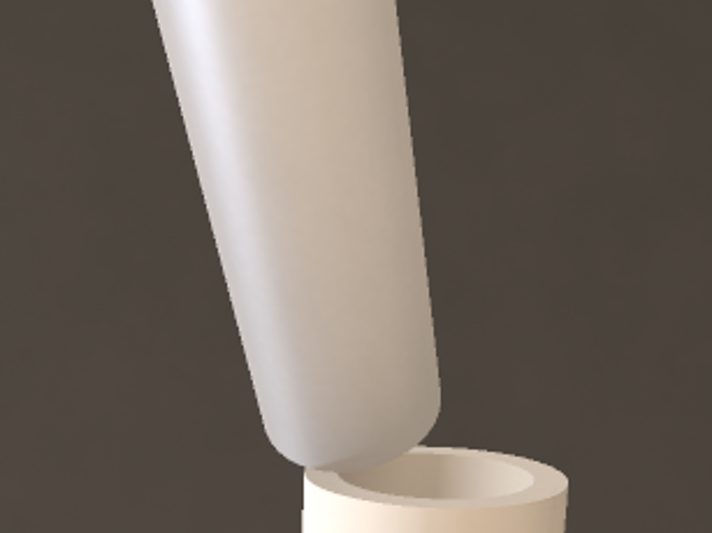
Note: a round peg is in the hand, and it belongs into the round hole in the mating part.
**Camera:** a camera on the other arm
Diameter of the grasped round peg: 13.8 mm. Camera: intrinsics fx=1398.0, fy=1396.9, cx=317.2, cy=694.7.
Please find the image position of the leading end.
[351, 405]
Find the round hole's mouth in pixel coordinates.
[435, 474]
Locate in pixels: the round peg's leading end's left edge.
[264, 412]
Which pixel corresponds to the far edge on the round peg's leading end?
[347, 345]
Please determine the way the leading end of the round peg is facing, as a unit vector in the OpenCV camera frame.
[0.16, 0.56, 0.82]
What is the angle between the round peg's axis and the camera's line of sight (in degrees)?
46°
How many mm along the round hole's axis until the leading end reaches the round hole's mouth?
4 mm
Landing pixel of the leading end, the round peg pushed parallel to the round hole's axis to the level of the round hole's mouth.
[350, 458]
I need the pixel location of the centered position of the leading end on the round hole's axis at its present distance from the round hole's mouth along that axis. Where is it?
[438, 420]
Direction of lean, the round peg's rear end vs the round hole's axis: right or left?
Left
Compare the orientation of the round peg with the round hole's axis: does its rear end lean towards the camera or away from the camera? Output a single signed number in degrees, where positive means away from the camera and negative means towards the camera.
-34
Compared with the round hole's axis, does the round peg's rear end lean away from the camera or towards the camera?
Towards
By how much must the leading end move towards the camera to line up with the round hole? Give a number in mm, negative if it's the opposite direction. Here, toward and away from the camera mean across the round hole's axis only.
5
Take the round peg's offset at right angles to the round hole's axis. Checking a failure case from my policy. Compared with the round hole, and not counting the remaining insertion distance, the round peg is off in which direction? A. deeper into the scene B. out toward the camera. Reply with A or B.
A
